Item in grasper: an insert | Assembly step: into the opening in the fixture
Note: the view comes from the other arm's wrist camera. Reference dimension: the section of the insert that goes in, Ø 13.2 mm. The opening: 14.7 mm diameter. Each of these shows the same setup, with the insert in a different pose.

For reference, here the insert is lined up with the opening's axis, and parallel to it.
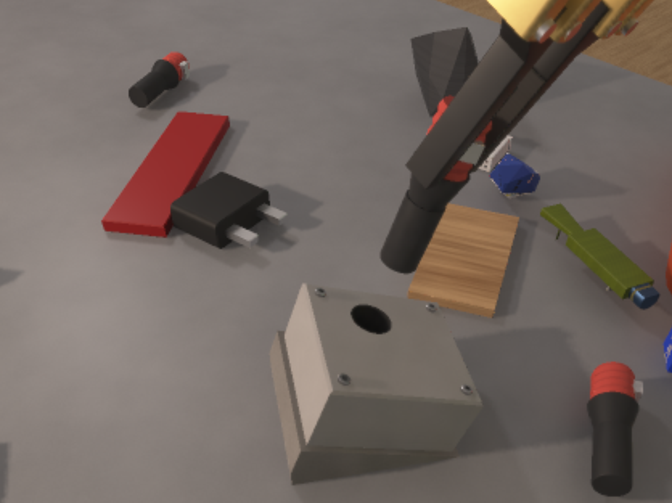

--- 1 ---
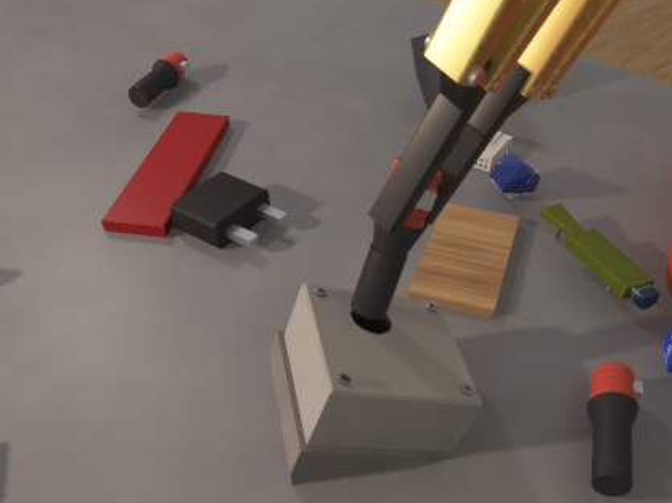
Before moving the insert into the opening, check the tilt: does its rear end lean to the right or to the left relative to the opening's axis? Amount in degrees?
left, 4.4°
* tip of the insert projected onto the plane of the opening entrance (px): (366, 314)
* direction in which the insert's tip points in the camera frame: [-0.31, 0.81, 0.50]

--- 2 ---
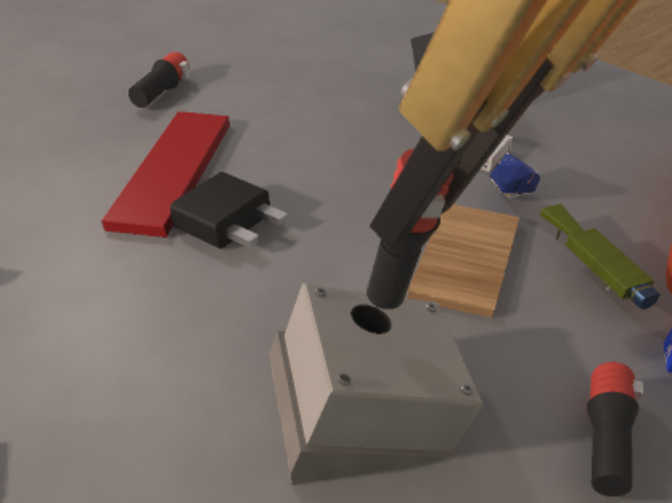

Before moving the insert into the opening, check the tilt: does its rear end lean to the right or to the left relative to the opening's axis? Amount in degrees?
left, 5.3°
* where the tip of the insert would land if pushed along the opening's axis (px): (372, 323)
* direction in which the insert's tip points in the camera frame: [-0.19, 0.58, 0.79]

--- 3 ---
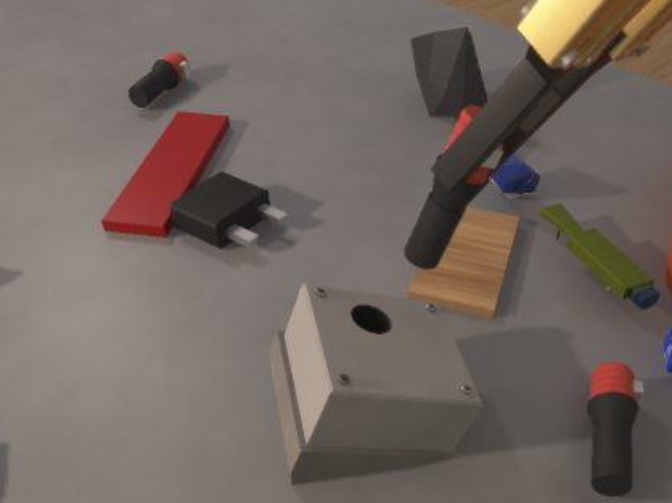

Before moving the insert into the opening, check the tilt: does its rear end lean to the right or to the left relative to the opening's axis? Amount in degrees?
left, 0.4°
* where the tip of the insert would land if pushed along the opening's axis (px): (398, 302)
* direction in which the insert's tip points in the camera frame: [-0.32, 0.67, 0.67]

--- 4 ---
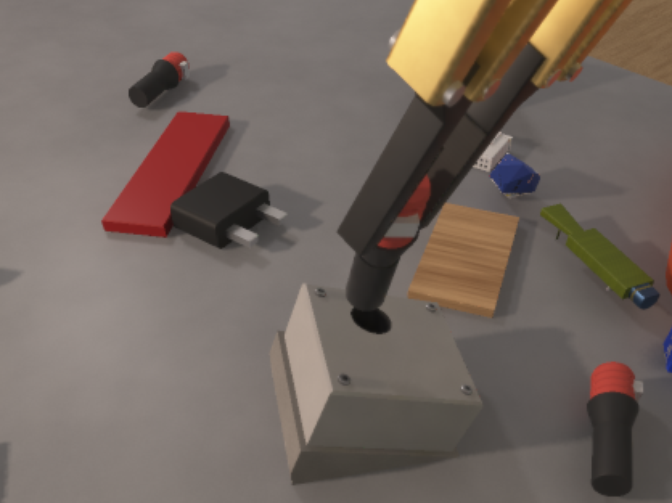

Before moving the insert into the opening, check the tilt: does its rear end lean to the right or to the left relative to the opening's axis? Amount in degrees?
left, 3.0°
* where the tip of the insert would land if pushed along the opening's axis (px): (349, 329)
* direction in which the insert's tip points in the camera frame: [-0.18, 0.43, 0.89]
